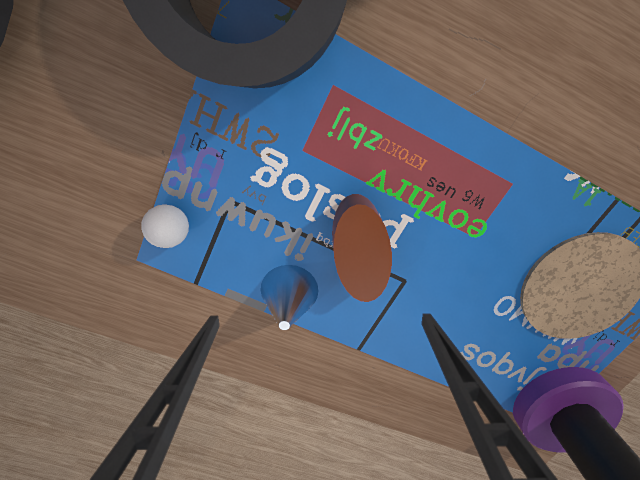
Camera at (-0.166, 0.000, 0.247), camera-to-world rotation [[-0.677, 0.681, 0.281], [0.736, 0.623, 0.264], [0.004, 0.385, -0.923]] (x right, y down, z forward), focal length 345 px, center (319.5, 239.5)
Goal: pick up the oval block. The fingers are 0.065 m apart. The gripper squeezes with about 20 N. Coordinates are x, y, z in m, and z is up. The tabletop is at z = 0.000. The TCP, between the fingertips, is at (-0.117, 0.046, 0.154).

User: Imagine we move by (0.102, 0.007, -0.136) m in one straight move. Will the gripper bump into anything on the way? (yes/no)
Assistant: yes

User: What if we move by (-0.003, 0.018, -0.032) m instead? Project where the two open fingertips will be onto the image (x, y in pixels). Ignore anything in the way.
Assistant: (277, 293) and (433, 292)

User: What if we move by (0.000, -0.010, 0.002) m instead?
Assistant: (189, 306) and (401, 304)
